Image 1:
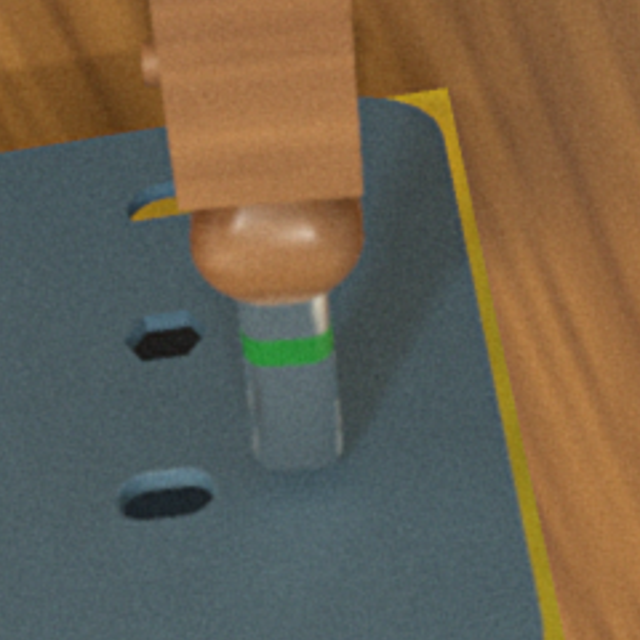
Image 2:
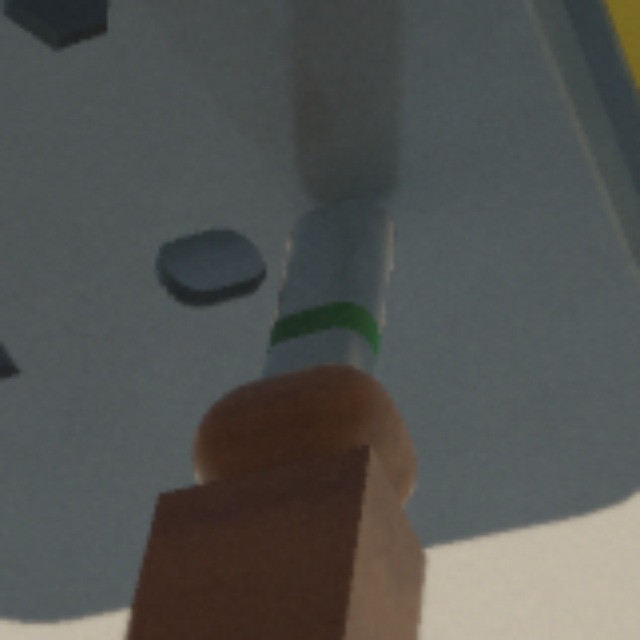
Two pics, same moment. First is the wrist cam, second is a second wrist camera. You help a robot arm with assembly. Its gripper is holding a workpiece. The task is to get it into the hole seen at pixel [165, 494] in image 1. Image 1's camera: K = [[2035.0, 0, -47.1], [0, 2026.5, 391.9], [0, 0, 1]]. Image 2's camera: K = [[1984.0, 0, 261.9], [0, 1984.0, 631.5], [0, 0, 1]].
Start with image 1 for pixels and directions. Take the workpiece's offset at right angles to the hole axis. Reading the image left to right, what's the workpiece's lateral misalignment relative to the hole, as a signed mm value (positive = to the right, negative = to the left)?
+10 mm

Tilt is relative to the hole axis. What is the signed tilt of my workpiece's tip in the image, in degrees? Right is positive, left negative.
-2.9°

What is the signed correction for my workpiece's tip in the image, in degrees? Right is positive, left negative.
2.9°

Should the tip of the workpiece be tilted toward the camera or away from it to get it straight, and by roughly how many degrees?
Toward the camera, 2.6°

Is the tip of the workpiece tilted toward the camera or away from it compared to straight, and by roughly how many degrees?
Away from the camera, 2.6°

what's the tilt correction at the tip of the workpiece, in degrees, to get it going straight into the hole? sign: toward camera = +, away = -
+2.6°
